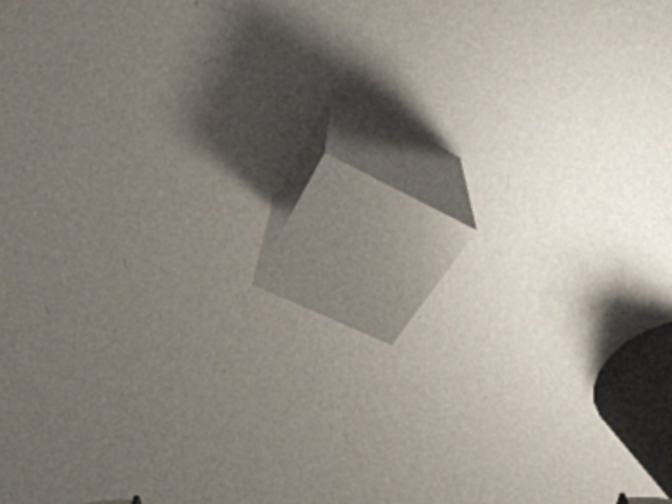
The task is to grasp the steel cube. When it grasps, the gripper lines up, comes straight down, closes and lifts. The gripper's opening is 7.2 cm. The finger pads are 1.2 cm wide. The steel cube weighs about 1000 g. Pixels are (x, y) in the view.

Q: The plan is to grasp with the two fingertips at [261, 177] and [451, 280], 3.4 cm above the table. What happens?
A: It's held firmly, and lifts cleanly.
